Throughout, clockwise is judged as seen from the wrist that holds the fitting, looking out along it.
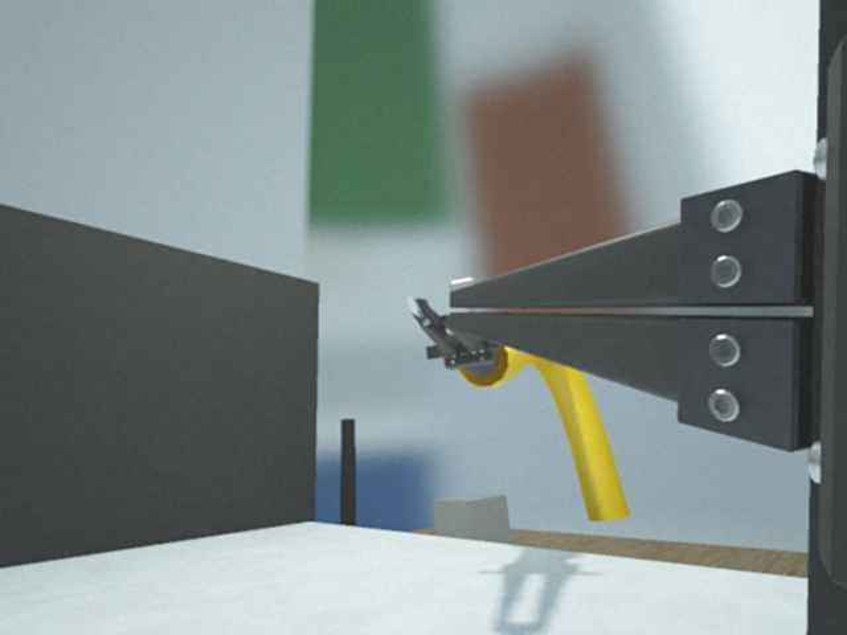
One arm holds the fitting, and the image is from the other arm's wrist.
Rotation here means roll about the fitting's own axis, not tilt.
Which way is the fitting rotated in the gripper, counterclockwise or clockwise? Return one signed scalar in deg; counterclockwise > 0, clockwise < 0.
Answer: -17

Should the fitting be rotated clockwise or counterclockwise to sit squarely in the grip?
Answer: Counterclockwise
